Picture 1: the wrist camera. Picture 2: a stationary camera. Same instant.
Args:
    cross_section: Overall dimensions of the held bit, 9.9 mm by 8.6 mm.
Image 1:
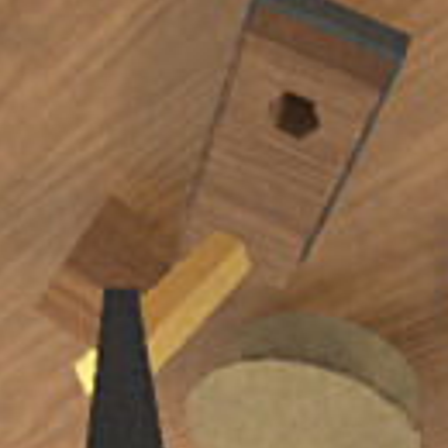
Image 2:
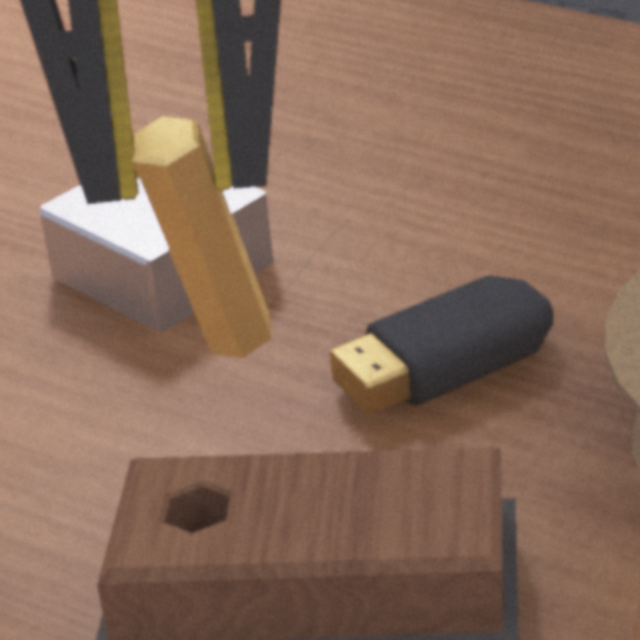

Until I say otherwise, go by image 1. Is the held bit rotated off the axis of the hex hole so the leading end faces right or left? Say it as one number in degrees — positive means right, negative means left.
11.4
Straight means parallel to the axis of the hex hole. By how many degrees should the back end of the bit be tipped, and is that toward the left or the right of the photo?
11.4°, toward the right.
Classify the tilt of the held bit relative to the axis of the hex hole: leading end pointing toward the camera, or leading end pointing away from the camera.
Away
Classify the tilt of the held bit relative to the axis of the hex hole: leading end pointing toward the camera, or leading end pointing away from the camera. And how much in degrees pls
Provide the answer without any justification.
Away, 7.6 degrees
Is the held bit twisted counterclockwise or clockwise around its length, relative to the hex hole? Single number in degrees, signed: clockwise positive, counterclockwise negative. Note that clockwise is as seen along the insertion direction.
-9.1
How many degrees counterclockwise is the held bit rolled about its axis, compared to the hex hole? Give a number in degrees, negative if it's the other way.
9.1
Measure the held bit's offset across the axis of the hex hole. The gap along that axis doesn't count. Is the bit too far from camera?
Yes
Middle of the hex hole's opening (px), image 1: [292, 116]
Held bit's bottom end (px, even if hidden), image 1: [225, 255]
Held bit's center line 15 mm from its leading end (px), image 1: [182, 298]
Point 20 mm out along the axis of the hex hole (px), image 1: [264, 175]
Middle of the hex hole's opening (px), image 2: [197, 506]
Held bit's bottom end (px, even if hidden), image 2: [241, 336]
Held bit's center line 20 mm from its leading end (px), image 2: [202, 235]
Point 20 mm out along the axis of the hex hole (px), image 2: [181, 401]
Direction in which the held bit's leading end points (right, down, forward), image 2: [0.13, 0.73, 0.67]
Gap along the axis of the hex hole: 31.6 mm
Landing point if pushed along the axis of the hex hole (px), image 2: [263, 506]
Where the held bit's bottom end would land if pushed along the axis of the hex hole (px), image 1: [275, 153]
